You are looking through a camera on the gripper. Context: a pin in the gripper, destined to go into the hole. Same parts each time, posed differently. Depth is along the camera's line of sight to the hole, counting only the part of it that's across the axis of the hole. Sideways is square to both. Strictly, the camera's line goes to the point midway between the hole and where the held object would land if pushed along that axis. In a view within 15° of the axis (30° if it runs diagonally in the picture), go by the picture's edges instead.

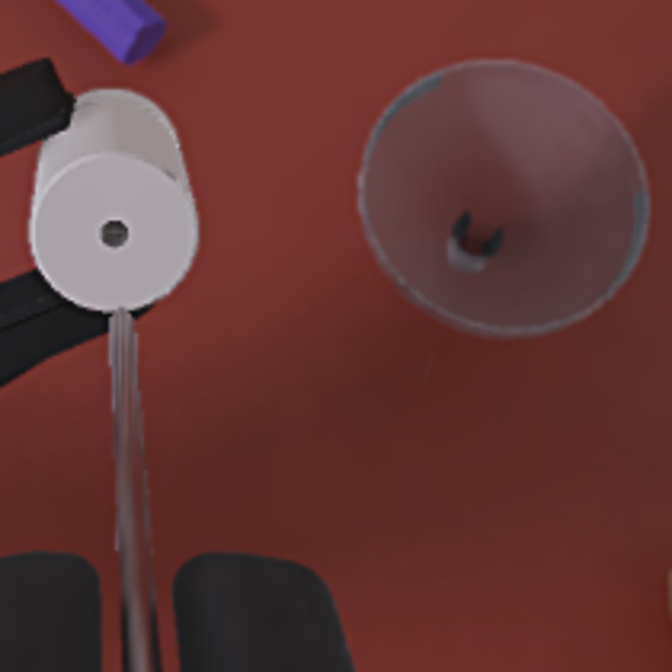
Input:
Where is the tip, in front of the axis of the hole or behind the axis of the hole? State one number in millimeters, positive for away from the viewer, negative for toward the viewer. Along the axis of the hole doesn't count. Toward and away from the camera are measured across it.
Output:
0
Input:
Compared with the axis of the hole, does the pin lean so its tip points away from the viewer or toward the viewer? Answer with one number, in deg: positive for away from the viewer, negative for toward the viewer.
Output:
0

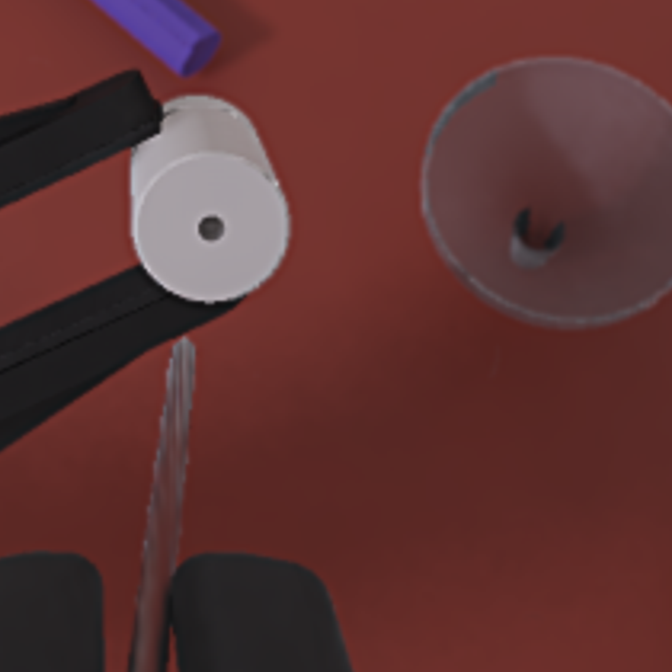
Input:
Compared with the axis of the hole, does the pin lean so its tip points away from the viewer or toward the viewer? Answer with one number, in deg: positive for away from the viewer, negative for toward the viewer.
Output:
4

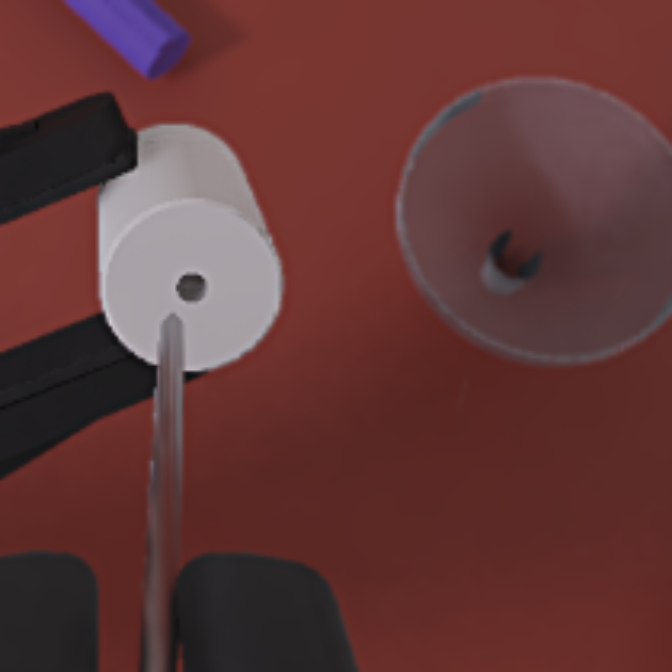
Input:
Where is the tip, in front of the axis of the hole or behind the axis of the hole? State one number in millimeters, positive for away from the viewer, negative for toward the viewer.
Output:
-2
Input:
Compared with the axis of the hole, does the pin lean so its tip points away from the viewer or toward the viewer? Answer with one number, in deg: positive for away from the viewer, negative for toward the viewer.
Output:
1

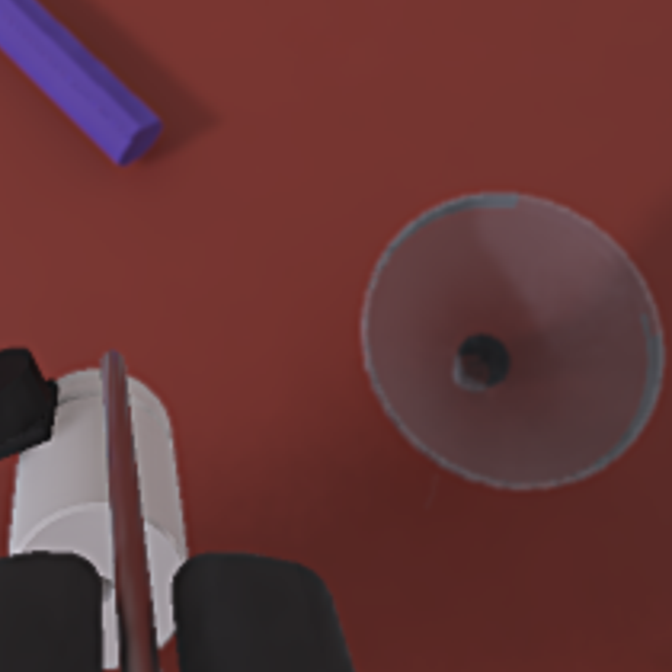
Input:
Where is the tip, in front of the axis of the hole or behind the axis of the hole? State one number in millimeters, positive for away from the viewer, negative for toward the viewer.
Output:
-23
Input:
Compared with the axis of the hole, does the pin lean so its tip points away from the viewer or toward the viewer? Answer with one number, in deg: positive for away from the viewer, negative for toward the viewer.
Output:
6

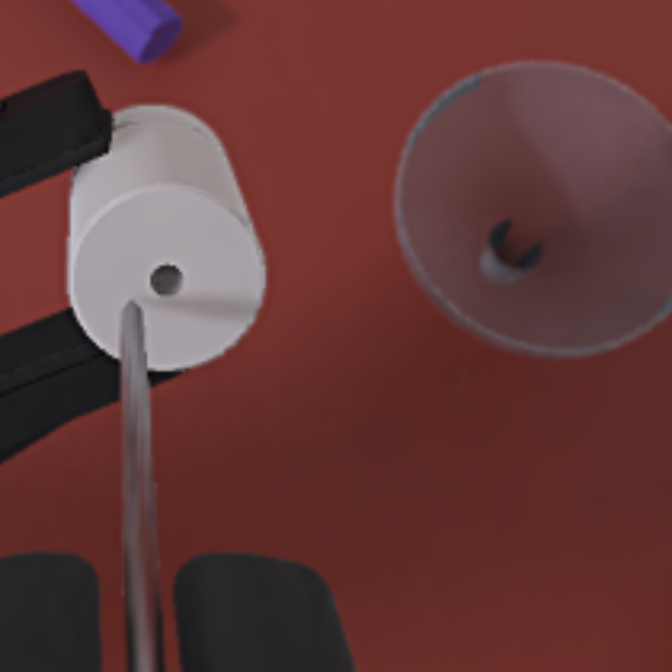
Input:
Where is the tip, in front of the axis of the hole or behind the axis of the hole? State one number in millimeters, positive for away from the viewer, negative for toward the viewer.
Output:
1
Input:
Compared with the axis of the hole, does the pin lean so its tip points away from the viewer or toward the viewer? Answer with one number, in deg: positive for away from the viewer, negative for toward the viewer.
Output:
-1

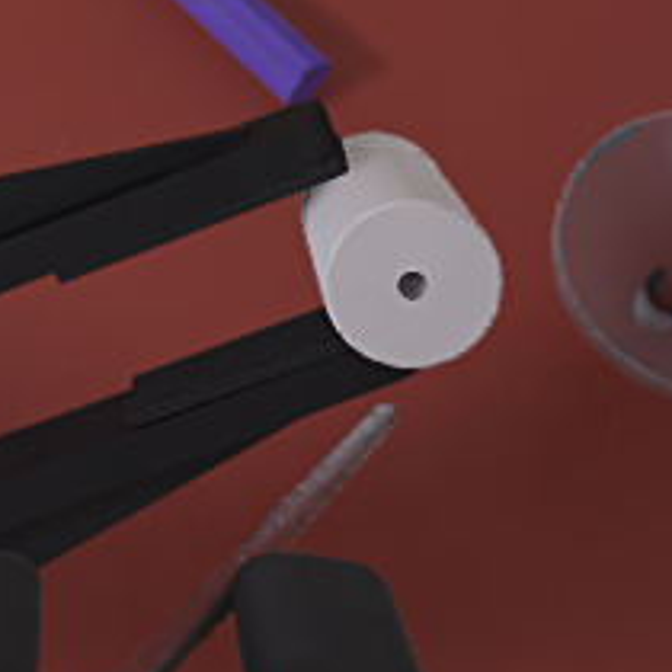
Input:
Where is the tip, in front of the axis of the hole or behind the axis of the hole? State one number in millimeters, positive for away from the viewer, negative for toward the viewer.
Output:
2
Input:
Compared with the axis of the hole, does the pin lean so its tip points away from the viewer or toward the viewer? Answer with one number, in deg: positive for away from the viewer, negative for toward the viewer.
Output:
17

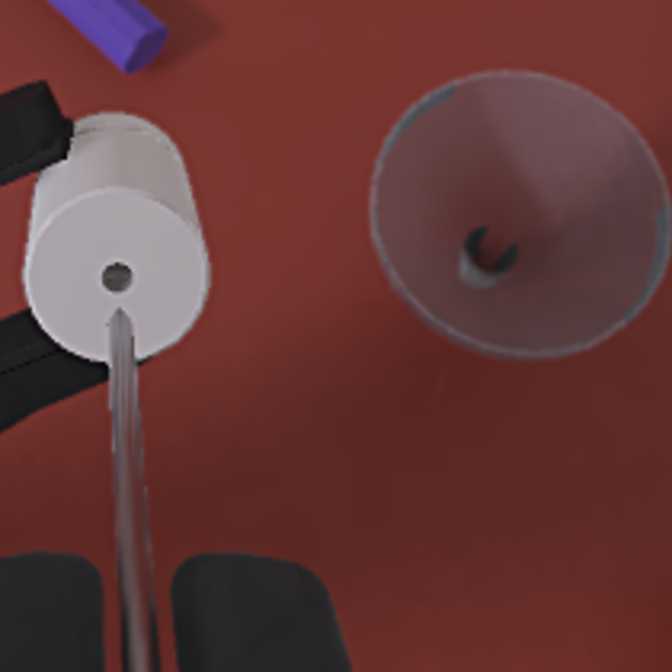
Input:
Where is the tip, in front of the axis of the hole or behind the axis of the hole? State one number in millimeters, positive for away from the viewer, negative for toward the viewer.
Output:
0
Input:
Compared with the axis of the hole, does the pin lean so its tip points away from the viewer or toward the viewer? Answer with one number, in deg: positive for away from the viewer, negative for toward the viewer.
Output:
0

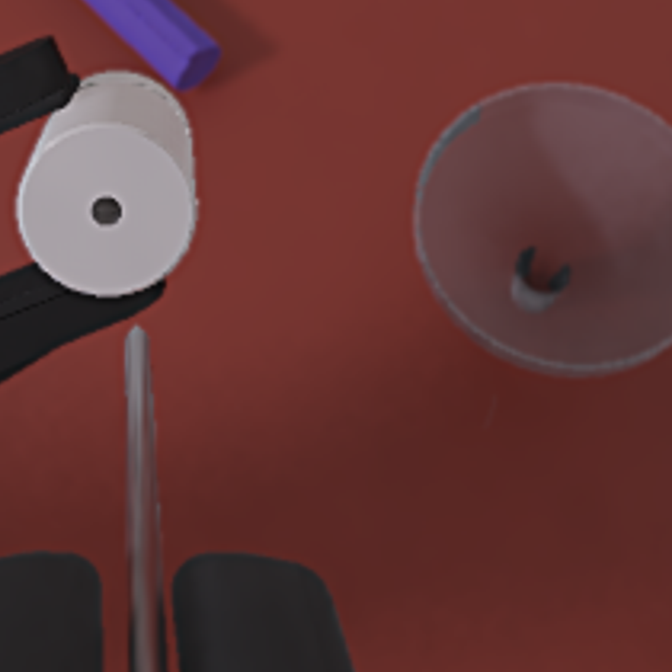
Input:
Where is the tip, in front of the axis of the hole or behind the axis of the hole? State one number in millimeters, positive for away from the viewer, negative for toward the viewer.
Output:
6
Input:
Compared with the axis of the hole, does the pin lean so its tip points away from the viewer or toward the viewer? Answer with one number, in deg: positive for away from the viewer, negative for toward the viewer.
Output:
0
